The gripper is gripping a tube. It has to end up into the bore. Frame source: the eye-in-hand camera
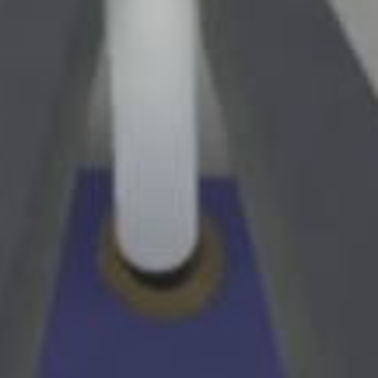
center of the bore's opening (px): [160, 247]
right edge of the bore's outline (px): [199, 256]
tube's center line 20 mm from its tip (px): [154, 124]
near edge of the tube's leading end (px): [150, 269]
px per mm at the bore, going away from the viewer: 6.6
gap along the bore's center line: 3.5 mm
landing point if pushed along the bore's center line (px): [154, 249]
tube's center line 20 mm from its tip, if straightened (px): [172, 125]
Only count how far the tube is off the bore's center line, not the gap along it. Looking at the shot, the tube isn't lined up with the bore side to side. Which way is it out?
Left
